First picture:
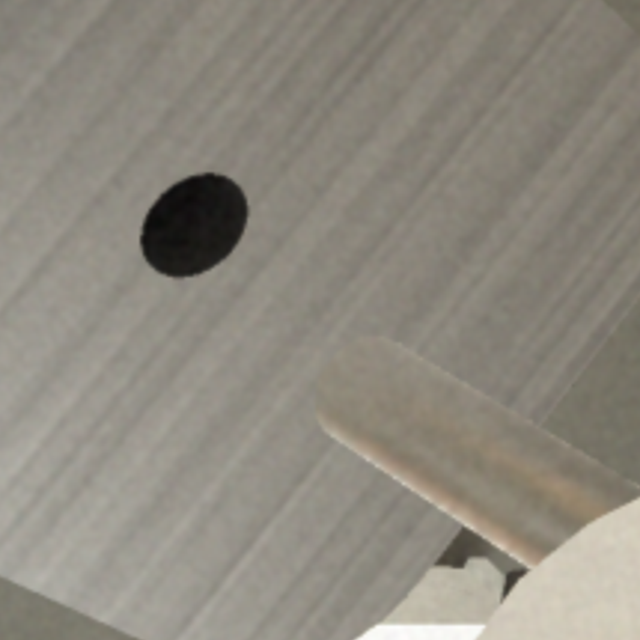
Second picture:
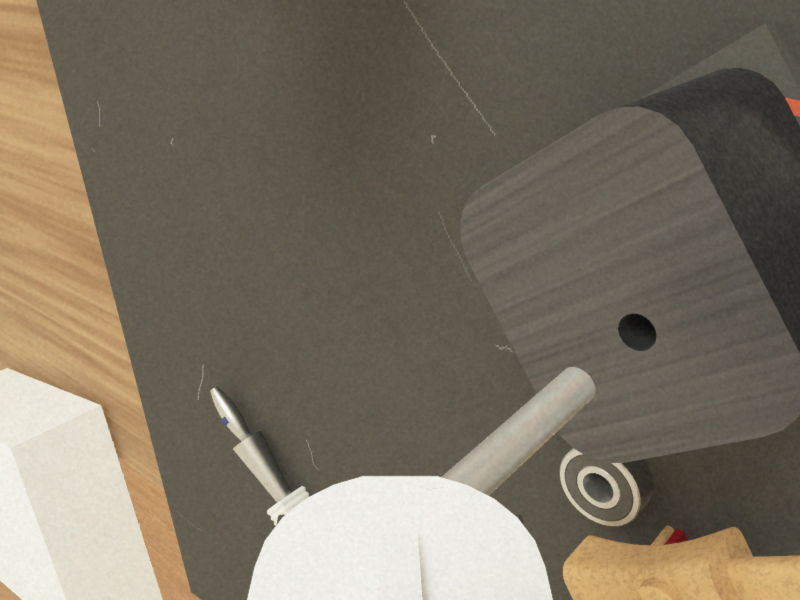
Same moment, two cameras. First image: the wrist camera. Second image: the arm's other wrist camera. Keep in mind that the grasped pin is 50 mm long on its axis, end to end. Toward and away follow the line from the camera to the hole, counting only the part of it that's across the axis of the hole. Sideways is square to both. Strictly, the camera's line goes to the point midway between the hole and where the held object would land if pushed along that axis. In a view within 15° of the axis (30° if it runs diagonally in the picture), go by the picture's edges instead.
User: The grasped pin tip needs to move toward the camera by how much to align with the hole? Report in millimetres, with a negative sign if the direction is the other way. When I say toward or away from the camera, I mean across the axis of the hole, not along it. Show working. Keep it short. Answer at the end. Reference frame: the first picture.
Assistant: The first picture: tip at (355, 383), hole at (195, 225)
The second picture: tip at (581, 381), hole at (637, 332)
Let g be the gap along the axis, d the offset away from the first picture's camera, and s the offset downward in the first picture
s ≈ 0.2 mm
In the first picture it looks 9.8 mm out along the axis: 0.62 g + 0.79 d = 9.8
In the second picture it looks 9.0 mm out along the axis: 0.57 g - 0.36 d - 0.74 s = 9.0
Solving: g = 16.0 mm, d = -0.1 mm
=> -0.1
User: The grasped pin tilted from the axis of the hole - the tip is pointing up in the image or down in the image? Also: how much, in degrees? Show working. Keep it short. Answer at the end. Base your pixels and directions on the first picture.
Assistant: Tip at (355, 383)
10 mm back along its center line: (487, 466)
If it were straight, that would be at (478, 500)
The difference has a component of 30.6 px up in the image
At about 25.62 px/mm, that's 30.6 / 25.62 = 1.2 mm
Its rear end leans asin(1.2 / 10) = 7° that way, so its tip points down in the image
=> Down, 7 degrees
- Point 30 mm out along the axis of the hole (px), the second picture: (517, 431)
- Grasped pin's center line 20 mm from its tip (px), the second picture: (479, 473)
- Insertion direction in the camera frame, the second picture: [0.65, -0.34, 0.68]
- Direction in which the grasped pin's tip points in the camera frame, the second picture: [0.69, -0.44, 0.57]
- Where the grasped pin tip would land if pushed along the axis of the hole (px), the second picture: (638, 333)
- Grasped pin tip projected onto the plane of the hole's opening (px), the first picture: (189, 226)
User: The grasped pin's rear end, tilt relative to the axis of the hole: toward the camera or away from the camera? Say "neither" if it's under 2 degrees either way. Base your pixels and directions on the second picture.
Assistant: Away
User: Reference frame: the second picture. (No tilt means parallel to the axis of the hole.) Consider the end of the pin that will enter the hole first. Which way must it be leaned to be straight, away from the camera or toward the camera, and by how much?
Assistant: Away from the camera, 8°
